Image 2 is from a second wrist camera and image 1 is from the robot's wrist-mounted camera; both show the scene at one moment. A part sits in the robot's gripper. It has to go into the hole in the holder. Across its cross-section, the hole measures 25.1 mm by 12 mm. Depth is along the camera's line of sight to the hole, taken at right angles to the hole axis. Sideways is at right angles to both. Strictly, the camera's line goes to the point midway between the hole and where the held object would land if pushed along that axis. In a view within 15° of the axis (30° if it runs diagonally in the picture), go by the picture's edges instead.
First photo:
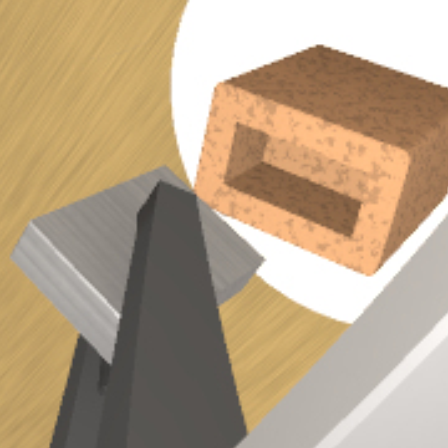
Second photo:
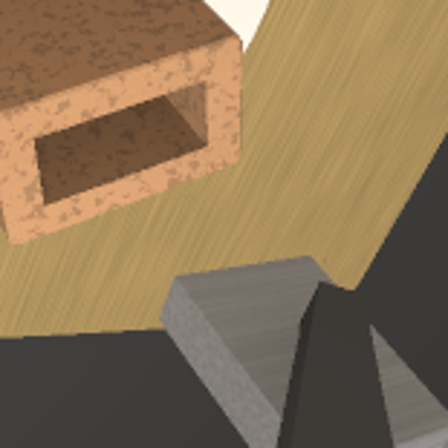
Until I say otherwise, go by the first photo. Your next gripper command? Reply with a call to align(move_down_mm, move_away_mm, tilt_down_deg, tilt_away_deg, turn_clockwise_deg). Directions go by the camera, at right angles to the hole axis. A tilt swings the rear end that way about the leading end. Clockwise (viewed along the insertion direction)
align(1.2, 0.2, 2, 1, -21)
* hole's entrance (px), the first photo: (293, 179)
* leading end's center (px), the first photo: (203, 227)
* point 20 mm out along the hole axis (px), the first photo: (235, 217)
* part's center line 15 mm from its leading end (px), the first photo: (142, 260)
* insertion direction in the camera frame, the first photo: [0.54, -0.14, 0.83]
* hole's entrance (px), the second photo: (125, 143)
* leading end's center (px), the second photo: (235, 284)
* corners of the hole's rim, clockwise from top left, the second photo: (33, 139), (207, 80), (207, 146), (44, 206)
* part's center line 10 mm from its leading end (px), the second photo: (281, 343)
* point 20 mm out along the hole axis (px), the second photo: (195, 237)
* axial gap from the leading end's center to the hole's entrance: 28.3 mm
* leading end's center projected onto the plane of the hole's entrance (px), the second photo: (130, 146)
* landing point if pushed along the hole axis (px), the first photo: (290, 172)

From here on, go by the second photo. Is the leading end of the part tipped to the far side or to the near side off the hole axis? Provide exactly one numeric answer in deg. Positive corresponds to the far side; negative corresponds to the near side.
-2

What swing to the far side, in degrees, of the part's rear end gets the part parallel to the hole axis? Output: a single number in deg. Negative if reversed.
-2

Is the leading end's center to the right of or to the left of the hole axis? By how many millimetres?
0.3 mm right
